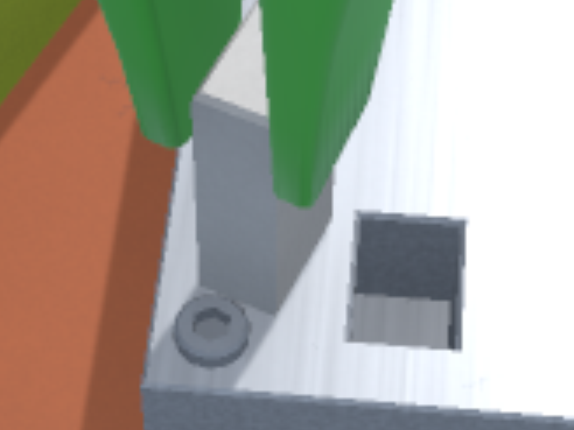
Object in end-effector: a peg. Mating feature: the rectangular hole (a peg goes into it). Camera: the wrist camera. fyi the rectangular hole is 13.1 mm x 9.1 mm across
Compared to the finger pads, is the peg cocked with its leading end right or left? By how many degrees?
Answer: right, 6°
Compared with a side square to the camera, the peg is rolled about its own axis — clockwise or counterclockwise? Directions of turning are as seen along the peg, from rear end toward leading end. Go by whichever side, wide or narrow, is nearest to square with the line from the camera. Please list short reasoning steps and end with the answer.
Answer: Across its leading end, its midline runs from (234, 243) to (298, 268)
Square to the camera, that would run from (230, 255) to (301, 256)
So it's rolled about 26° clockwise
Answer: clockwise
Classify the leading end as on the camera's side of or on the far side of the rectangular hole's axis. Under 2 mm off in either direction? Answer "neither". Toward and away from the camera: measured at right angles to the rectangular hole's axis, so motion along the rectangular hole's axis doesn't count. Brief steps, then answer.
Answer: Leading end at (265, 255), rectangular hole at (406, 278)
Gap along the axis ≈ 0.1 mm
Pushed straight in, it lands at (265, 256)
Its miss has a component of 13.9 px away from the camera
Scale that way ≈ 9.31 px/mm
Offset = 13.9 / 9.31 = 1.5 mm
Answer: neither
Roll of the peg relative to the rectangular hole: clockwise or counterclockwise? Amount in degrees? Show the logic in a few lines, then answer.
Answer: Across its leading end, its midline runs from (234, 243) to (298, 268)
Matched to the rectangular hole, that would run from (230, 253) to (301, 258)
So it's rolled about 21° clockwise
Answer: clockwise, 21°
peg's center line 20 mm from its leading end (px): (266, 113)
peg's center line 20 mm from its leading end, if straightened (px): (266, 113)
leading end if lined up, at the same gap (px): (406, 278)
